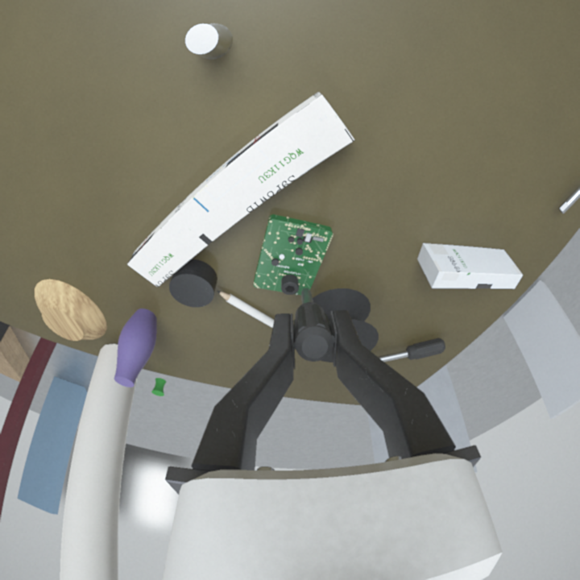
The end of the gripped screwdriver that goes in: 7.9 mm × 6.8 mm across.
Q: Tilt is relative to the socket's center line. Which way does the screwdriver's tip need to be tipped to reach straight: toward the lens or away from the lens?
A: Toward the lens, by 32°.
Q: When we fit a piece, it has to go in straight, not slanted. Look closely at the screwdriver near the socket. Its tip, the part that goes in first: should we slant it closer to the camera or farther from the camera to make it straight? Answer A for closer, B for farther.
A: A
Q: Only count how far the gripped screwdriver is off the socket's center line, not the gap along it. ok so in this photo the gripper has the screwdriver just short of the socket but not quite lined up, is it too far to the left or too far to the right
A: too far to the right
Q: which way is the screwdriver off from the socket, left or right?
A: right
